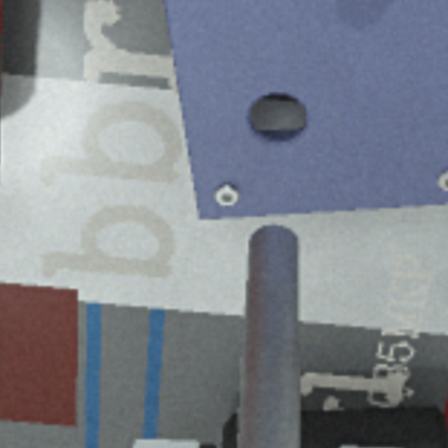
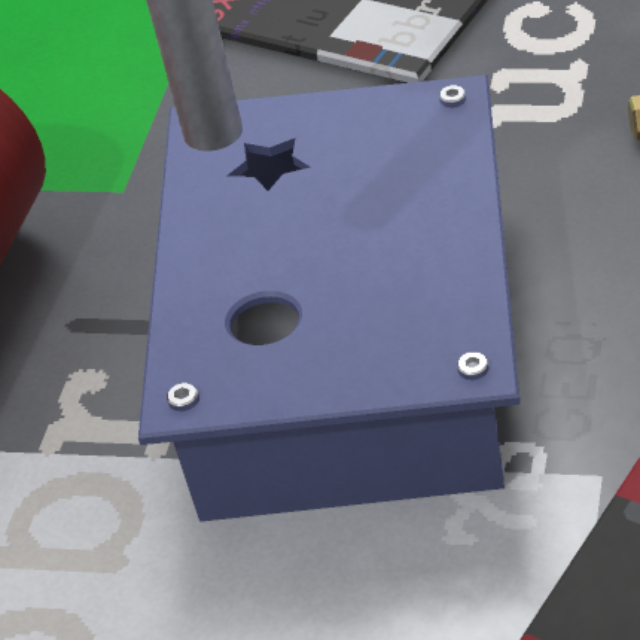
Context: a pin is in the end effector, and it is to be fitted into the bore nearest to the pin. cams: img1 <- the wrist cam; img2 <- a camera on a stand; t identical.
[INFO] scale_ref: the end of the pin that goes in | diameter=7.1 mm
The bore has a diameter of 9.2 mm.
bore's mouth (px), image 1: (278, 119)
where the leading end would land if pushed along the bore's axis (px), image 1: (277, 124)
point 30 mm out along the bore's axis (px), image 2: (217, 138)
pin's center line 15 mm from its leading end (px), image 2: (186, 26)
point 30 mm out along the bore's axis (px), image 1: (274, 233)
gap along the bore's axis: 32 mm
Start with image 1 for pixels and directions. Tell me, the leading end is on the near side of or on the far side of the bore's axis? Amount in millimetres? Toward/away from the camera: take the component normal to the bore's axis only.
far side, 1 mm
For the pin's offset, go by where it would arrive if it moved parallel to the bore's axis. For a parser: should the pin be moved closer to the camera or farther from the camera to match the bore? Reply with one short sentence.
It should be moved closer to the camera.
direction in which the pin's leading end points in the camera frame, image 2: [0.05, 0.68, 0.74]
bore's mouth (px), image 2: (263, 317)
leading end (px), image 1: (274, 245)
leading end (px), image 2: (213, 132)
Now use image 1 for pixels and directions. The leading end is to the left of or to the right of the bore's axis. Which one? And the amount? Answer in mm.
0 mm
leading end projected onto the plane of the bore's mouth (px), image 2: (262, 322)
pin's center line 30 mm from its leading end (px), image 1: (269, 402)
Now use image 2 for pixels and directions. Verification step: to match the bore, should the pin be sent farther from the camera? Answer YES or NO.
YES
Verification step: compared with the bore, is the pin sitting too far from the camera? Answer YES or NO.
NO
